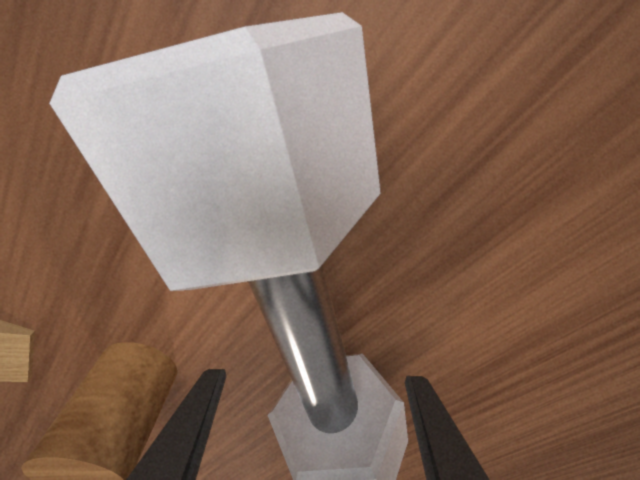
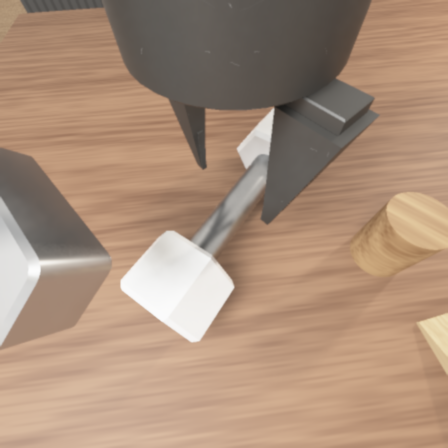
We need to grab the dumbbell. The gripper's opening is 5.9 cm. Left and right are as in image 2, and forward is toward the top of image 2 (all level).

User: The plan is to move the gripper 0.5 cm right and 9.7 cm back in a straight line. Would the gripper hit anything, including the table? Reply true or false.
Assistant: true
